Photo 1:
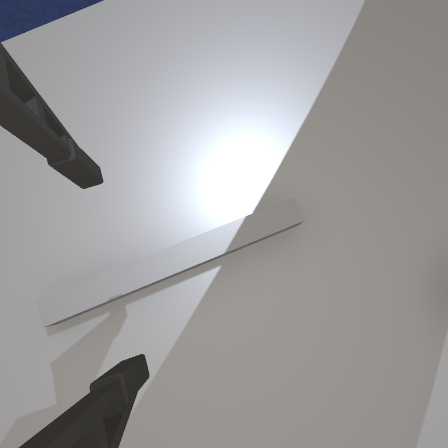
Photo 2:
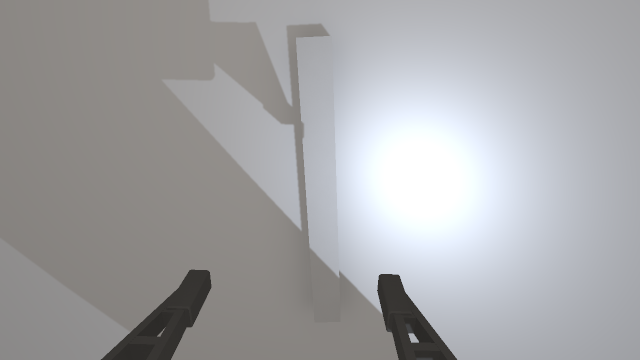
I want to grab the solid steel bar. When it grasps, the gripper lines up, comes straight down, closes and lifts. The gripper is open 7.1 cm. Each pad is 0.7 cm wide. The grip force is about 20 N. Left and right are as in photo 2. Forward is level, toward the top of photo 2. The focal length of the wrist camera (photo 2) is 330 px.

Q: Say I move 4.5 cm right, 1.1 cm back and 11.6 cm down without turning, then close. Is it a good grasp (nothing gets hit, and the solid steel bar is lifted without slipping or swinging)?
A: No

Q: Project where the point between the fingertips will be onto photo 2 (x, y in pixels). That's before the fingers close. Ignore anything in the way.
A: [365, 197]

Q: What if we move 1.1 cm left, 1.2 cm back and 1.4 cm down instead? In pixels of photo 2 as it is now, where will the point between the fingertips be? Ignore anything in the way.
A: [273, 283]
